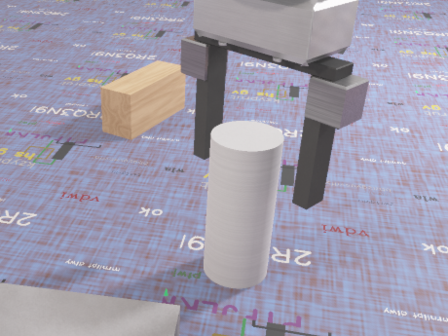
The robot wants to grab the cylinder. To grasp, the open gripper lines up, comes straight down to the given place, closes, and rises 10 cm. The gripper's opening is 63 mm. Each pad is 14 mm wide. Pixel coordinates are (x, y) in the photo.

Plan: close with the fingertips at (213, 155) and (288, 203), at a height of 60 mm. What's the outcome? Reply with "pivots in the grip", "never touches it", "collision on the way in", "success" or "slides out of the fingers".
success
